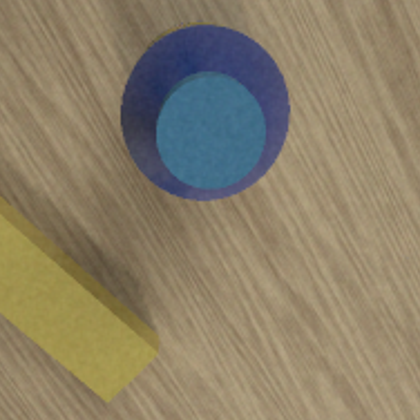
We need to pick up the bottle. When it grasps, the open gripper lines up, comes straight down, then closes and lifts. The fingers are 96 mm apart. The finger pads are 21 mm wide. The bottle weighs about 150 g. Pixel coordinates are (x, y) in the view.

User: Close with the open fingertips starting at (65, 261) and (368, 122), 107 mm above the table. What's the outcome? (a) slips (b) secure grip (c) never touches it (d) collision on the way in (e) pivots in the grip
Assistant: a
